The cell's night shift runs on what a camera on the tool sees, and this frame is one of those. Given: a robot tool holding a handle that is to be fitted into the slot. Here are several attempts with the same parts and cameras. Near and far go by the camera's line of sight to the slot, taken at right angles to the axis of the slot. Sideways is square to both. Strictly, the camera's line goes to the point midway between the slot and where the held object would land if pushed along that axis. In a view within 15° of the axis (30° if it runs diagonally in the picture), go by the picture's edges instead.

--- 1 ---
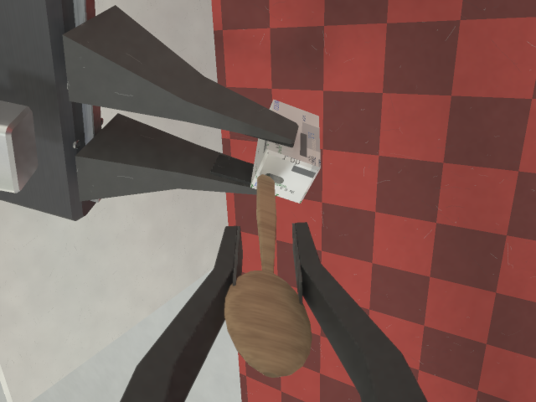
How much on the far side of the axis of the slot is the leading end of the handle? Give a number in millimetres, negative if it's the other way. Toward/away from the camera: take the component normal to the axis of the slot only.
-1
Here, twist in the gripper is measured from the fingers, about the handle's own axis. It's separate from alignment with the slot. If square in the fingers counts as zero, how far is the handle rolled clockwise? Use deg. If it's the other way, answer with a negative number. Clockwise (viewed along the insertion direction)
25
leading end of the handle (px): [265, 177]
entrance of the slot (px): [274, 178]

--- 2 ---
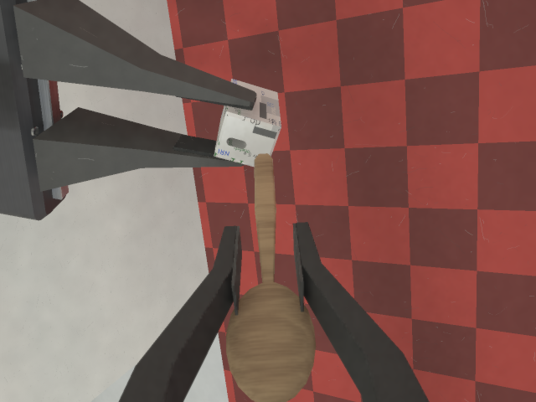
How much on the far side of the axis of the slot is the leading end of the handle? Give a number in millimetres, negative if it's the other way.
1
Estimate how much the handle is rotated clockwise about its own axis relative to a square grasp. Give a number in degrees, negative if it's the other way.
0
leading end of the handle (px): [263, 155]
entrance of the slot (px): [236, 143]

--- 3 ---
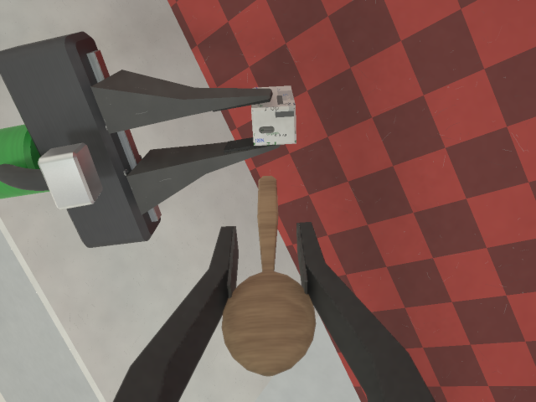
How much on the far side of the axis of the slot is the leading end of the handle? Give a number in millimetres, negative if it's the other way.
0
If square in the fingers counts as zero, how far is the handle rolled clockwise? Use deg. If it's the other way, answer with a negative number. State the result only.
0
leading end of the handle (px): [267, 177]
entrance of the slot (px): [266, 129]

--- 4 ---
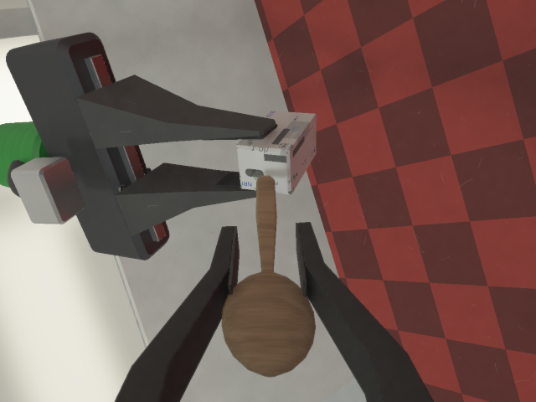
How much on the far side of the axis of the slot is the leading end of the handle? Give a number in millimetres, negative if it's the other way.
-5
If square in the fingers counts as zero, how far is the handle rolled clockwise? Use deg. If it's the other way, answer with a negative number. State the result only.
6
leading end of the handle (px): [265, 177]
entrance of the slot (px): [254, 173]

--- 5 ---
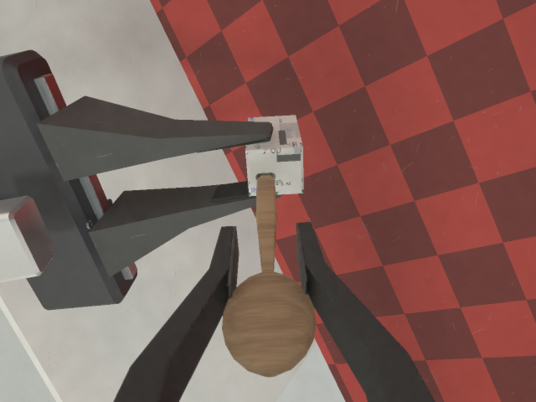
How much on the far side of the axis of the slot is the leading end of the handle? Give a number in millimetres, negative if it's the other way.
0
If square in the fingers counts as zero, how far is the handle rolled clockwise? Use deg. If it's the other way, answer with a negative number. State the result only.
0
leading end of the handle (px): [265, 177]
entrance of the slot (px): [265, 177]

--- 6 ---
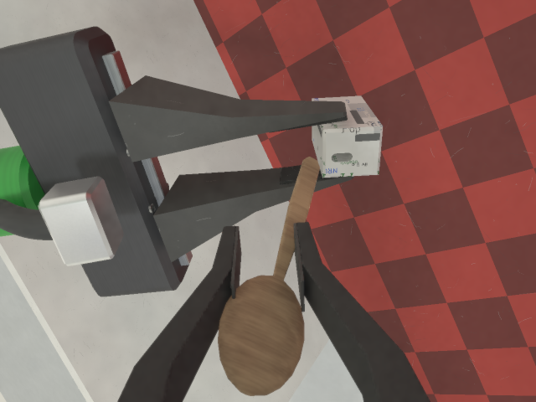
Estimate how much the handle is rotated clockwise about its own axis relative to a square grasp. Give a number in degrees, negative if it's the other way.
27
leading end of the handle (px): [312, 160]
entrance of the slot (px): [341, 157]

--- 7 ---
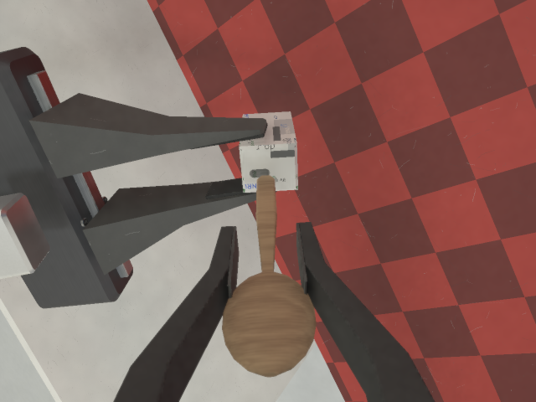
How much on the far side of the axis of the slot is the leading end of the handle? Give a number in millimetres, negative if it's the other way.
2
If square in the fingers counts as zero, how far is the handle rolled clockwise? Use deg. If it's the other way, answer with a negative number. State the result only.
0
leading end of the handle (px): [265, 177]
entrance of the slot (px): [259, 173]

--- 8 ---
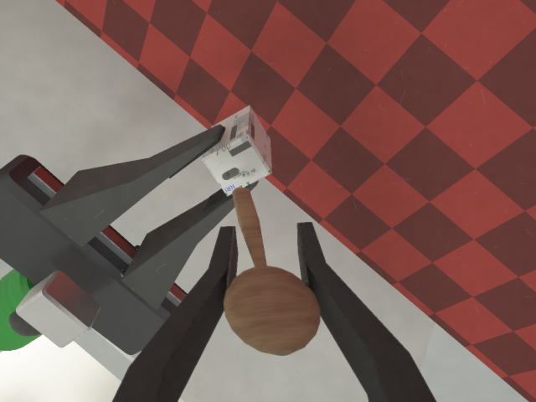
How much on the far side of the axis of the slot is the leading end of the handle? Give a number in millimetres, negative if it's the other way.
1
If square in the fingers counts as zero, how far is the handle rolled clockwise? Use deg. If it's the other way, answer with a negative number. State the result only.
3
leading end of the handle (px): [240, 189]
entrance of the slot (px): [230, 173]
